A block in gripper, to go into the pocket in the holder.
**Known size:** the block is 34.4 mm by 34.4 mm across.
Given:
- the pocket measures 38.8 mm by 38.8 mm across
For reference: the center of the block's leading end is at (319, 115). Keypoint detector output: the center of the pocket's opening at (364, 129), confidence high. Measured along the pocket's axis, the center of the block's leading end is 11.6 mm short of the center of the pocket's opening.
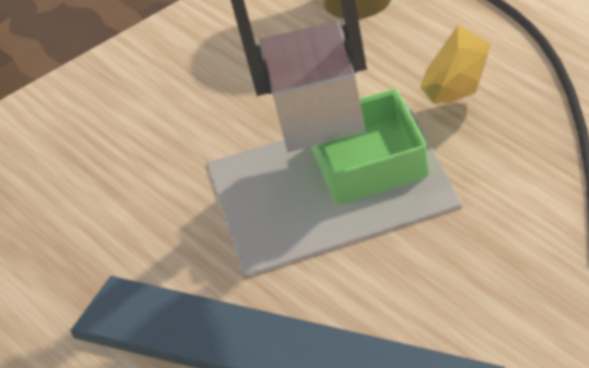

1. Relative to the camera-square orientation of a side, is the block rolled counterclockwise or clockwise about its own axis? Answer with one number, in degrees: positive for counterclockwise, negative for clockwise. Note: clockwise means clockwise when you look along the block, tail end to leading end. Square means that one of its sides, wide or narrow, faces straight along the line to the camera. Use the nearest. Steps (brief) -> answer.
Across its leading end, its midline runs from (282, 124) to (356, 106)
Square to the camera, that would run from (282, 123) to (356, 107)
So it's rolled about 2° counterclockwise
=> +2
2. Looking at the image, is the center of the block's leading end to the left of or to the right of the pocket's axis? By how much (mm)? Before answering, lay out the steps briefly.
Leading end at (319, 115), pocket at (364, 129)
Gap along the axis ≈ 11.6 mm
Pushed straight in, it lands at (323, 134)
Its miss has a component of 42.0 px left
Scale that way ≈ 2.26 px/mm
Offset = 42.0 / 2.26 = 18.6 mm
=> 18.6 mm left
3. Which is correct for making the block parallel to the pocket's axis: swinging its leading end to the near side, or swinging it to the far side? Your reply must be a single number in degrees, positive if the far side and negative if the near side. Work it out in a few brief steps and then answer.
Leading end at (319, 115)
30 mm back along its center line: (309, 69)
If it were straight, that would be at (310, 64)
The difference has a component of 5.2 px to the near side
At about 1.47 px/mm, that's 5.2 / 1.47 = 3.5 mm
Its tail end leans asin(3.5 / 30) = 7° that way, so its leading end points to the far side
=> -7
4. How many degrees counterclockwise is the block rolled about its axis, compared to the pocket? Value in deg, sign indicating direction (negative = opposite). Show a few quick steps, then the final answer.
Across its leading end, its midline runs from (282, 124) to (356, 106)
Matched to the pocket, that would run from (283, 127) to (355, 103)
So it's rolled about 6° clockwise
=> -6
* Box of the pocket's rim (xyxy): [311, 92, 419, 170]
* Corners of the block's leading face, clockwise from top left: (276, 98), (348, 80), (363, 133), (289, 152)
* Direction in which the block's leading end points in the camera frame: [-0.01, 0.69, 0.72]
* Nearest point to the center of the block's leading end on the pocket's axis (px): (361, 110)
